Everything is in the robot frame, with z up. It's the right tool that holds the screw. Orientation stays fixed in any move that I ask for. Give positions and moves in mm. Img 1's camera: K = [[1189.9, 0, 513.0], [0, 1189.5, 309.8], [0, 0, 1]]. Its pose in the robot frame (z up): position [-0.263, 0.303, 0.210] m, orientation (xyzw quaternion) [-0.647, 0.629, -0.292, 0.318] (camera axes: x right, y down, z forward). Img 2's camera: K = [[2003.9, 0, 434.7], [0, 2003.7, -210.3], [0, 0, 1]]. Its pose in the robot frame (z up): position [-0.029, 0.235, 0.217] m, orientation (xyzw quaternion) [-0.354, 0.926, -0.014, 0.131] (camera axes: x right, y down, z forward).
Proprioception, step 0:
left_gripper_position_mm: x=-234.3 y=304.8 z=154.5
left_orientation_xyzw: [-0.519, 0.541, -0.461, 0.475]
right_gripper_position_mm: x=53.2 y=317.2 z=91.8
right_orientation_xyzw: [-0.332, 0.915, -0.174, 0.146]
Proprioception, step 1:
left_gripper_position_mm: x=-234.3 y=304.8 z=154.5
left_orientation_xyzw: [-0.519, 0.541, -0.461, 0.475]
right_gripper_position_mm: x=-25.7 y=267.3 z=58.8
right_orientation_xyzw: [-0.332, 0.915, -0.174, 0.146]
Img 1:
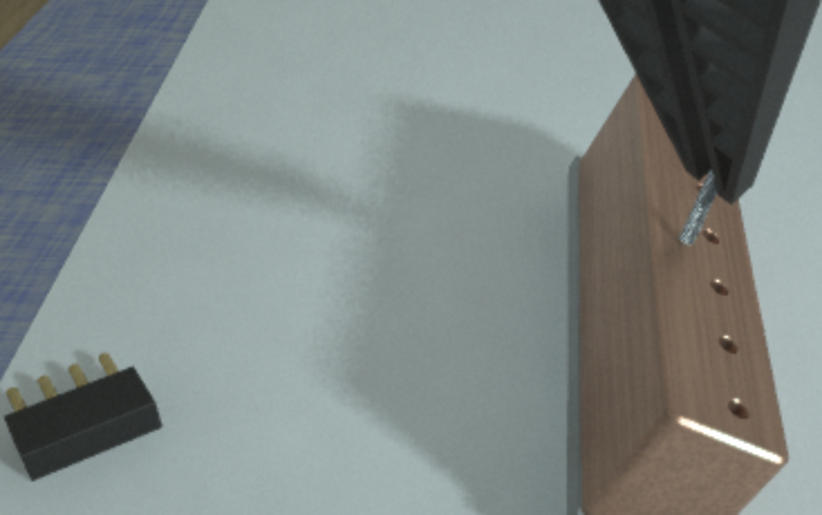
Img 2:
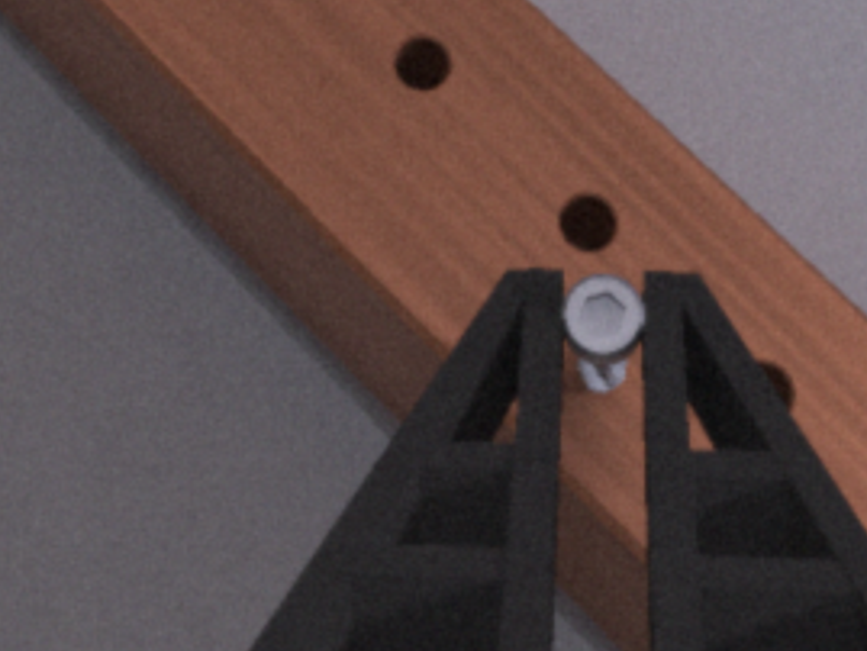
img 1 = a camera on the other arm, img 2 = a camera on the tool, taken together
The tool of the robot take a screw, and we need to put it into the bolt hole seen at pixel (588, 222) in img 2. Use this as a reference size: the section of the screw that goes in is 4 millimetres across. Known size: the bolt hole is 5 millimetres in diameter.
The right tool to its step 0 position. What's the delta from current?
x=78.9 y=49.9 z=33.0

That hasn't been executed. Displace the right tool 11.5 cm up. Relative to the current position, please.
x=0.0 y=0.0 z=115.0
